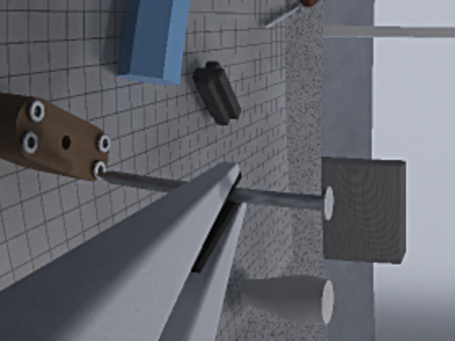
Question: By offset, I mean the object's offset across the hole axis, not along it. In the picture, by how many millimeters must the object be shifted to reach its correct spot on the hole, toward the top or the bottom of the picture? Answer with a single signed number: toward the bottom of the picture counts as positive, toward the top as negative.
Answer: -8 mm
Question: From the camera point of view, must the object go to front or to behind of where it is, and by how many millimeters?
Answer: To front, 7 mm
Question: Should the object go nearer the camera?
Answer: Yes
